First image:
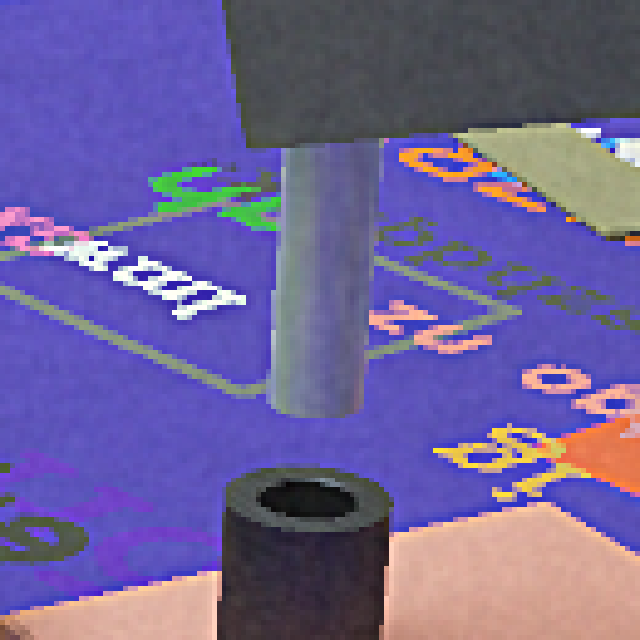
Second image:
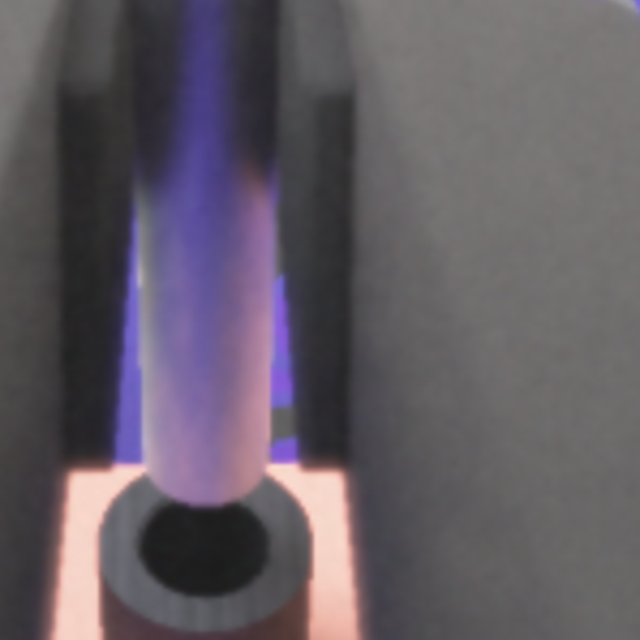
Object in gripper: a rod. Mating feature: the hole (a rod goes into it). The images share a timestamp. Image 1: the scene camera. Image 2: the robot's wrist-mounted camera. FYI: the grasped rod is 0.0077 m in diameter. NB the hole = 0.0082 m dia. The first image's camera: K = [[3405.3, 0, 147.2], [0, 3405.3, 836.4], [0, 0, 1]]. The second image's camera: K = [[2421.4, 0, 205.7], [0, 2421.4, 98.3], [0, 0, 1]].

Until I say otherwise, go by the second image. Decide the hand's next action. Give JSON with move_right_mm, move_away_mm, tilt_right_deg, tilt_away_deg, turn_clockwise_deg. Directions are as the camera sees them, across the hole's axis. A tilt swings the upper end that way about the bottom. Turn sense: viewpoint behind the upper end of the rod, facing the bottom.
{"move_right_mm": 0.0, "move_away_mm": 0.0, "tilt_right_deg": 0, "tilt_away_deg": 0, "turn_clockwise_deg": 0}
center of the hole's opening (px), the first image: (308, 497)
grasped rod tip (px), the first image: (315, 401)
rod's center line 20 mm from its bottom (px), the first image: (332, 159)
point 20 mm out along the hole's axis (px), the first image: (325, 262)
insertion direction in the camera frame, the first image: [-0.04, 0.88, 0.48]
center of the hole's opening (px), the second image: (205, 541)
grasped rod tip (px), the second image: (206, 455)
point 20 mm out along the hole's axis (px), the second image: (206, 324)
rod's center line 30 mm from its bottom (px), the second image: (206, 84)
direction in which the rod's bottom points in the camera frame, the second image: [0.00, 0.75, 0.66]
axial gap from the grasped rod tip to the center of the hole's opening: 8.4 mm
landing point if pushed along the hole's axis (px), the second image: (205, 541)
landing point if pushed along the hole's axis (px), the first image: (308, 497)
